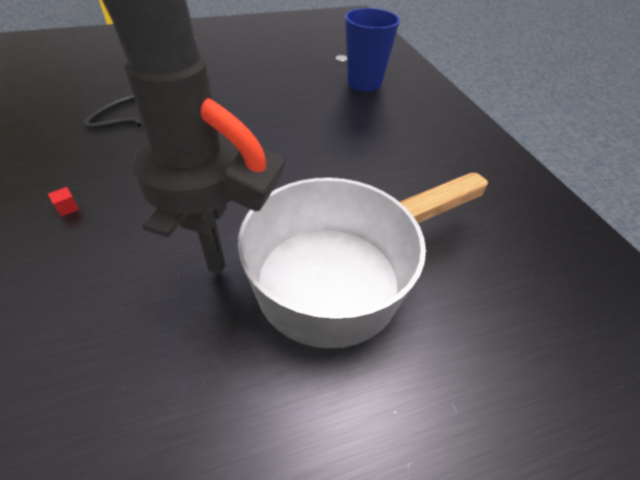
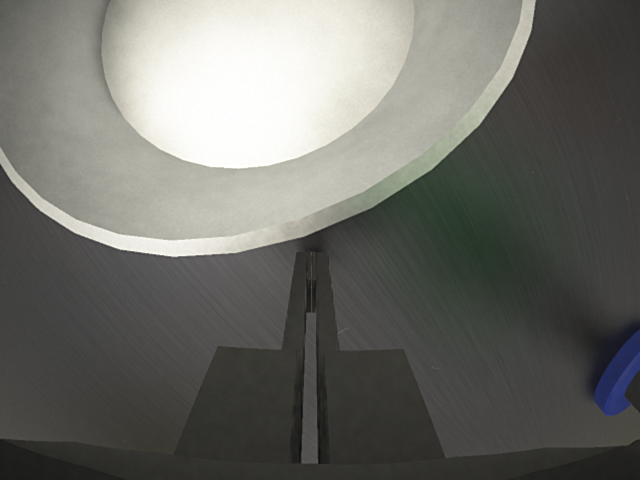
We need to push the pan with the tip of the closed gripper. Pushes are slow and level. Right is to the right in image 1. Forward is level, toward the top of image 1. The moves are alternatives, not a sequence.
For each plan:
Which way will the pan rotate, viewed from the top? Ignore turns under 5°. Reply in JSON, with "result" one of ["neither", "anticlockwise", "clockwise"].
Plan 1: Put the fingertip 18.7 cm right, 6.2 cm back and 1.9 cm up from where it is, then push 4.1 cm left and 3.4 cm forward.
{"result": "neither"}
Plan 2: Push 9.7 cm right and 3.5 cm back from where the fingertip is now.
{"result": "anticlockwise"}
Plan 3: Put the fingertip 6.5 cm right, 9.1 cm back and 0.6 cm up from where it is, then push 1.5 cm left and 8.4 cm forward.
{"result": "clockwise"}
